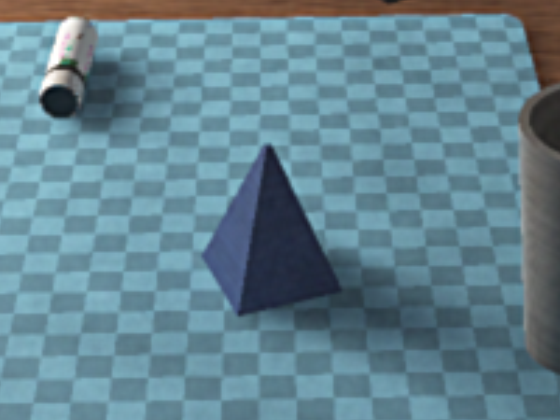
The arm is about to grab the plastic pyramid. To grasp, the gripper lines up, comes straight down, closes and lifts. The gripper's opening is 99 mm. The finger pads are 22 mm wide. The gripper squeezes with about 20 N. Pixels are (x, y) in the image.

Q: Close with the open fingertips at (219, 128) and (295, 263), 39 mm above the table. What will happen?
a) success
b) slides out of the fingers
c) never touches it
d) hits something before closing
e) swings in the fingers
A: a
